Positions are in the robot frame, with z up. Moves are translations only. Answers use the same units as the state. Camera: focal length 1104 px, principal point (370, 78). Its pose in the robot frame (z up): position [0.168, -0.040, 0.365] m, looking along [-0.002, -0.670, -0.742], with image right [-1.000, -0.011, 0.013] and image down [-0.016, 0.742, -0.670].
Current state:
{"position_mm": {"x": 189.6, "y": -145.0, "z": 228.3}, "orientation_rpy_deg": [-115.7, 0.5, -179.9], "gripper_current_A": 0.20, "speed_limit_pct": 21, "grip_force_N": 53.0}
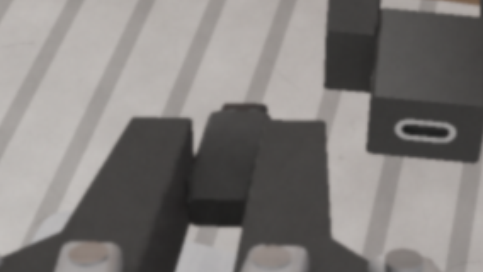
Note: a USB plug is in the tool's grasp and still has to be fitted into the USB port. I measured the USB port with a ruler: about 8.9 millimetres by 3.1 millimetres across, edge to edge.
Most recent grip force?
53.0 N

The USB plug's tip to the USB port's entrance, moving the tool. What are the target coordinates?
{"x": 157.7, "y": -146.3, "z": 221.5}
